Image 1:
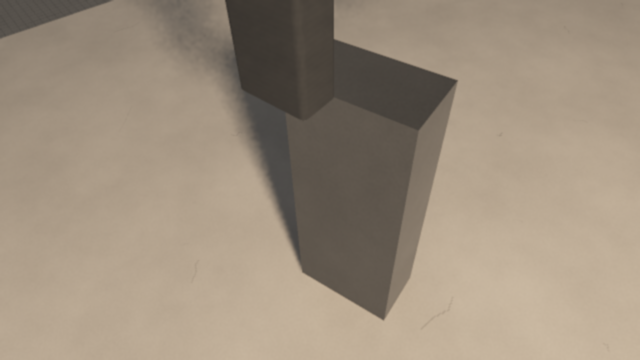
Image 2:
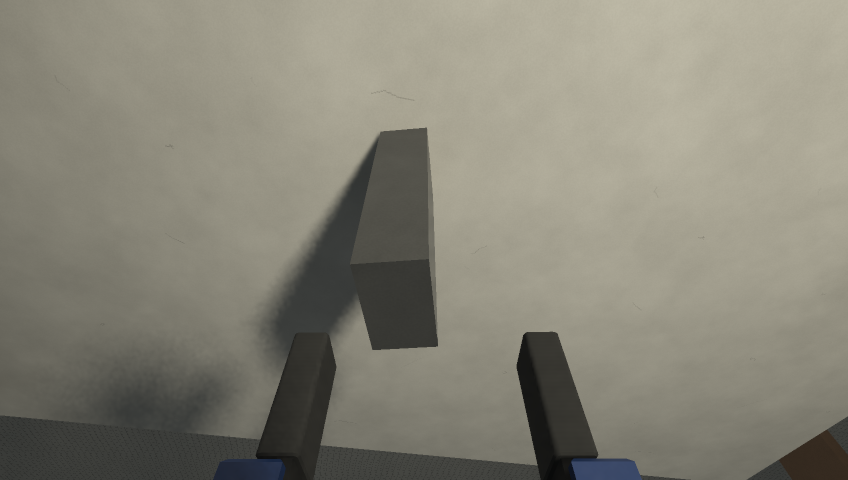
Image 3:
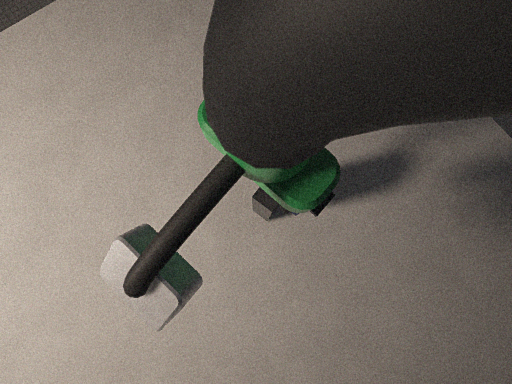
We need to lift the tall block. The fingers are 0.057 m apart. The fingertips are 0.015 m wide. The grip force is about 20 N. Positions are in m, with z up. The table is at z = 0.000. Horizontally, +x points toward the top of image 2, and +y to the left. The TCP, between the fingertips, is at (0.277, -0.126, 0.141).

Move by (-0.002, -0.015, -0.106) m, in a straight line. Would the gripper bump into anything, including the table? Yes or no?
Yes

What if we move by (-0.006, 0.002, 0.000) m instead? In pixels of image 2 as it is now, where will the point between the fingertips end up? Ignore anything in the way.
(421, 362)

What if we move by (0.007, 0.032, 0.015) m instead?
(305, 380)
